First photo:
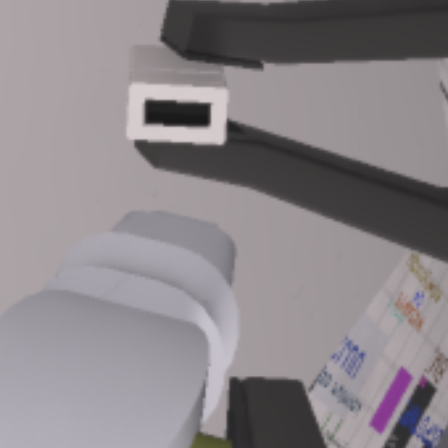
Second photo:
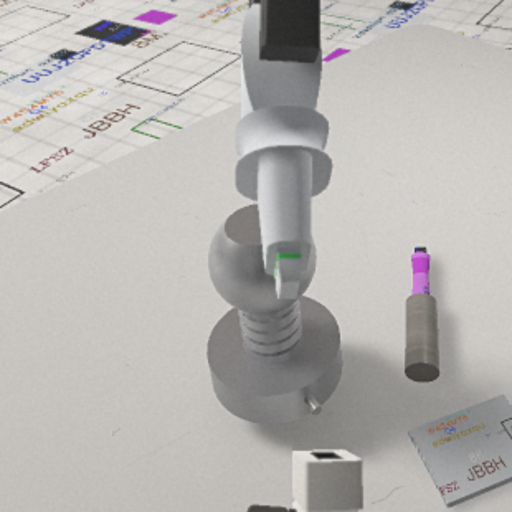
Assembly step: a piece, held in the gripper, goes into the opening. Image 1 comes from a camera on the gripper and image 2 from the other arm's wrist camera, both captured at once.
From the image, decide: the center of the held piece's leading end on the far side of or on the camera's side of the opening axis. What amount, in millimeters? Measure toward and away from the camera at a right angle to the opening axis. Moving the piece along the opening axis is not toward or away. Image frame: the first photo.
far side, 7.3 mm
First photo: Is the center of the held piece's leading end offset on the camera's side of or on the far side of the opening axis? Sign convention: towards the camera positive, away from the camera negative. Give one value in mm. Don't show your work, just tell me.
-7.3
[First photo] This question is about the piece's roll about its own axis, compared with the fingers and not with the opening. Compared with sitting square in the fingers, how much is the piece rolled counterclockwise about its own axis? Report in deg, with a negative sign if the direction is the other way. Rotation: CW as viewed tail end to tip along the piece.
-3
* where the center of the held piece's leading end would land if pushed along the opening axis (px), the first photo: (180, 153)
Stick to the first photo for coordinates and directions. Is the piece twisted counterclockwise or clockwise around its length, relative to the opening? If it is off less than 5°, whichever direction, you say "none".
none
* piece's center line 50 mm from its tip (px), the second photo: (279, 82)
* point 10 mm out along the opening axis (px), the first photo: (178, 135)
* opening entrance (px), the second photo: (325, 455)
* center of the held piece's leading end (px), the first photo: (185, 227)
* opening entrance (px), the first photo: (177, 113)
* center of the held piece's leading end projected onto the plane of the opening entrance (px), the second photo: (287, 457)
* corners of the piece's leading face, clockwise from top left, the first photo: (158, 210), (216, 223), (213, 245), (155, 231)
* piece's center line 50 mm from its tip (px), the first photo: (88, 425)
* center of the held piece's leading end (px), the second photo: (288, 290)
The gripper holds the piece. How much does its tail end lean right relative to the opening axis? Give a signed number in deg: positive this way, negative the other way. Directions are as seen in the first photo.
-15
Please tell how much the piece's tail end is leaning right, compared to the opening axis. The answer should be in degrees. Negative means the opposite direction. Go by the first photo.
-15
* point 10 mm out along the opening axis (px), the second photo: (325, 396)
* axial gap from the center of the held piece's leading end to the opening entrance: 29.1 mm
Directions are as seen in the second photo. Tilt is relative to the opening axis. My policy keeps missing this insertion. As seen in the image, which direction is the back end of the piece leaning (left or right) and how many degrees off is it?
Left, 4 degrees
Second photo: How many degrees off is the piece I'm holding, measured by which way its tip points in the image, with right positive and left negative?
4°
